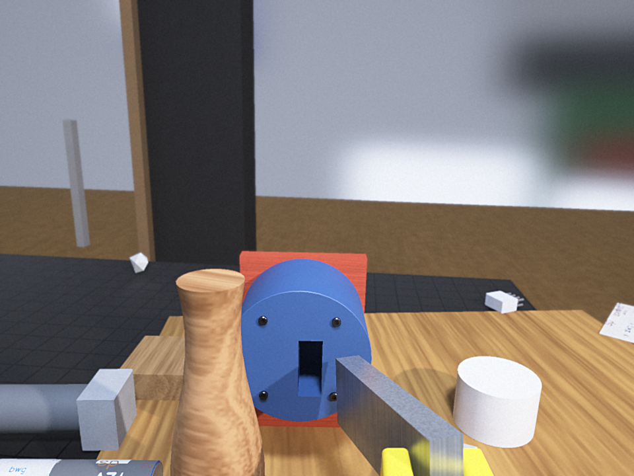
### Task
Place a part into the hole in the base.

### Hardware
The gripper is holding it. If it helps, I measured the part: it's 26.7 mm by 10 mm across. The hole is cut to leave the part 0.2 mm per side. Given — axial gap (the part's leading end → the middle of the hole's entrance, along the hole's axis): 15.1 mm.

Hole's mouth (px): (310, 369)
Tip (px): (348, 389)
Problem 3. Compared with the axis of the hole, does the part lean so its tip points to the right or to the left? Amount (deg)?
Left, 18 degrees
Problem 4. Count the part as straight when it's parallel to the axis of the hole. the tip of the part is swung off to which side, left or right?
left
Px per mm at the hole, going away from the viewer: 2.0
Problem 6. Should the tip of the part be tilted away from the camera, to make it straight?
No
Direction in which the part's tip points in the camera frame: [-0.30, -0.06, 0.95]
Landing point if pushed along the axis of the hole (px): (346, 369)
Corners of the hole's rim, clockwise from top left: (298, 340), (322, 341), (321, 396), (297, 396)
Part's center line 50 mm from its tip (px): (406, 446)
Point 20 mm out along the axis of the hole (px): (309, 395)
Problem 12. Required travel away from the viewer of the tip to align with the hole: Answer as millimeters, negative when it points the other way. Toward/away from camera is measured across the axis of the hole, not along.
-0.7
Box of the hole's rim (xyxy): [297, 340, 322, 396]
